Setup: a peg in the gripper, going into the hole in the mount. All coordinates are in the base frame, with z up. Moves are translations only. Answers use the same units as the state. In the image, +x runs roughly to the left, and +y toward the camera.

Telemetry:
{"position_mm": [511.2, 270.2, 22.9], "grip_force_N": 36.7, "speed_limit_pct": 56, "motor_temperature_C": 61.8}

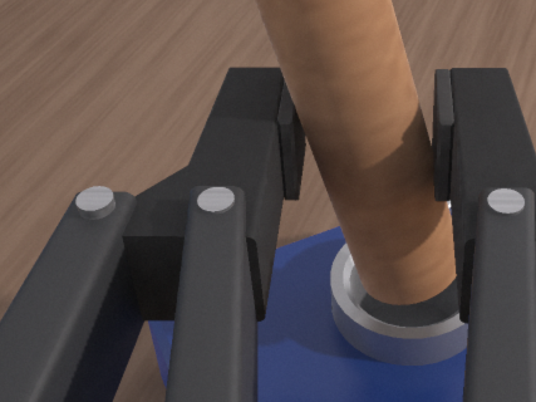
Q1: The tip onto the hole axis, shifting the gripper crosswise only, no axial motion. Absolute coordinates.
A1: [510.8, 264.6, 22.9]
